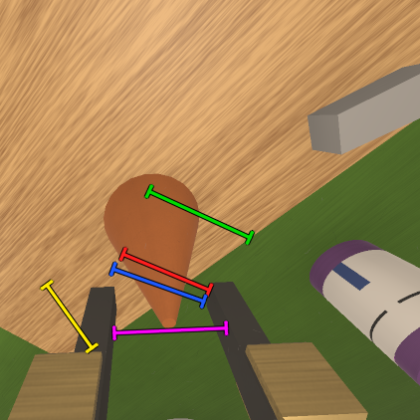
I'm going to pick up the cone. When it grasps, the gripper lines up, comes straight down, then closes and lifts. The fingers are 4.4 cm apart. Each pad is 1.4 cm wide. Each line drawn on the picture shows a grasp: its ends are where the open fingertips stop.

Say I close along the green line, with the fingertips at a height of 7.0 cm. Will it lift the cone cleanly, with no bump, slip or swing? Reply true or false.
false
